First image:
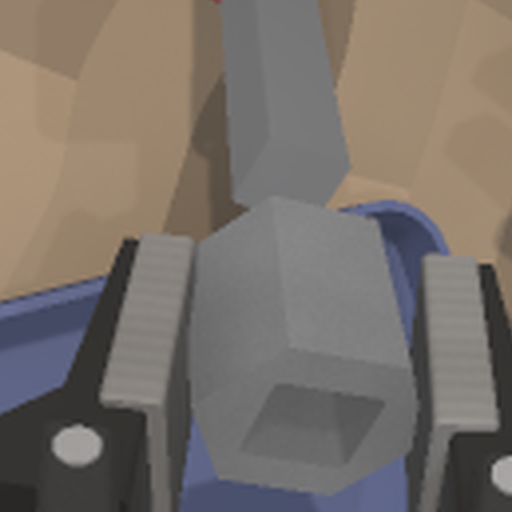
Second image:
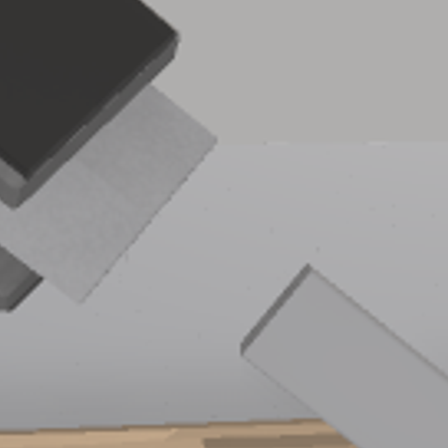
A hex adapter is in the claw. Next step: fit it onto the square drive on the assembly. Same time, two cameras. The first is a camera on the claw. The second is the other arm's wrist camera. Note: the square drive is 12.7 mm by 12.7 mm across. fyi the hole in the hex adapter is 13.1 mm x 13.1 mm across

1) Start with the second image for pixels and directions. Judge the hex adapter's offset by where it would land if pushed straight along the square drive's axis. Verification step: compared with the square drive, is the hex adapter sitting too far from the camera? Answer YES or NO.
YES

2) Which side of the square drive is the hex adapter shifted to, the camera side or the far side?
The far side, 1 mm.

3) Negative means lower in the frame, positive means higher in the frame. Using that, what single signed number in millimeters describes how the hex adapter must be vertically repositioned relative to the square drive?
+1 mm
